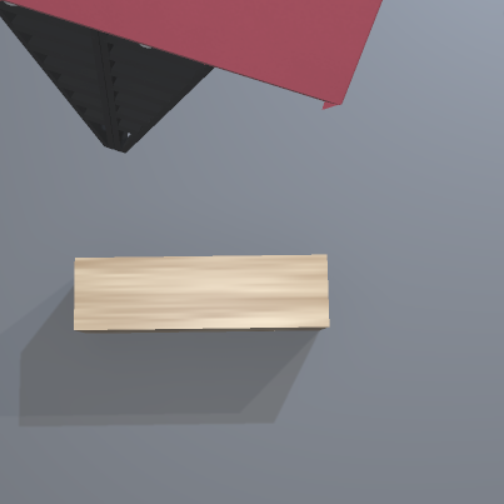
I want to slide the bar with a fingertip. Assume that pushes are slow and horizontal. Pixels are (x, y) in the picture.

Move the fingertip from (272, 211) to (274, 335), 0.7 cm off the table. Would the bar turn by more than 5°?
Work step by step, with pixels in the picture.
In the picture, it goes mostly down.
The center of mass is at (202, 295).
The push's line passes right of the center of mass.
Pushing down, right of the center of mass, turns it clockwise.
Answer: Yes
